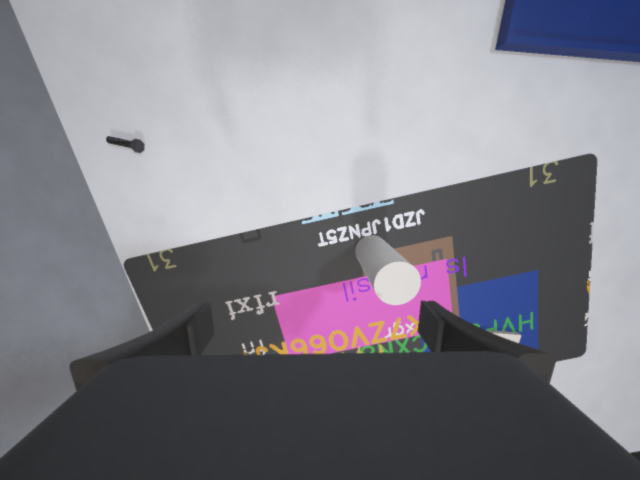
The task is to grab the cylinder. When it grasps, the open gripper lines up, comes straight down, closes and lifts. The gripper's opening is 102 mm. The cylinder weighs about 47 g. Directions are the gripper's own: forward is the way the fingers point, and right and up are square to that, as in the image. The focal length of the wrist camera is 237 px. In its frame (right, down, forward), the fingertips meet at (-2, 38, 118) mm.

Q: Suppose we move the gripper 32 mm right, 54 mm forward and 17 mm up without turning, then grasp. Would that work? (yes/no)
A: no
